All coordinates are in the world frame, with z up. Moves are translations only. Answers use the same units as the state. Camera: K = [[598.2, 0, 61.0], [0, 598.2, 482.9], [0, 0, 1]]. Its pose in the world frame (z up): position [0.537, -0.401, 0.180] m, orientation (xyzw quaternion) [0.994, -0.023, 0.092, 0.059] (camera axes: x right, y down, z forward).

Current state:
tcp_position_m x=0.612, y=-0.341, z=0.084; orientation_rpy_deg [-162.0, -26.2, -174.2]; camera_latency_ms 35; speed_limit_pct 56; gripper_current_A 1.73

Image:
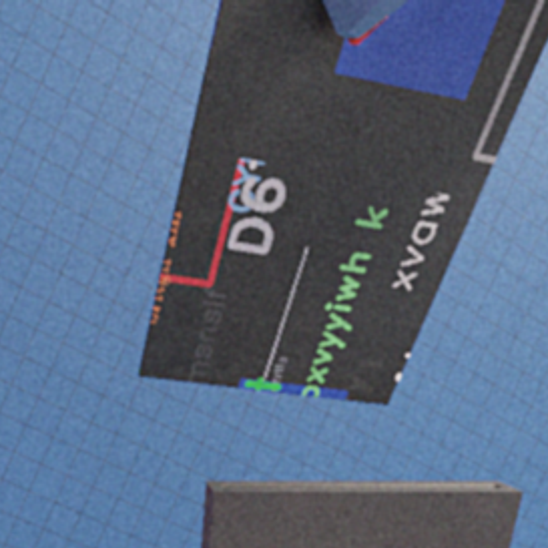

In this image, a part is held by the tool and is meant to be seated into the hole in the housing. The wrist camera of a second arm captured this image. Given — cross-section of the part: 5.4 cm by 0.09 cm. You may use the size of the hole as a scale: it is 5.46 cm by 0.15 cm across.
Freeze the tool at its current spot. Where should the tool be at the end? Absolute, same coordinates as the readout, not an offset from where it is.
x=0.612, y=-0.341, z=0.084
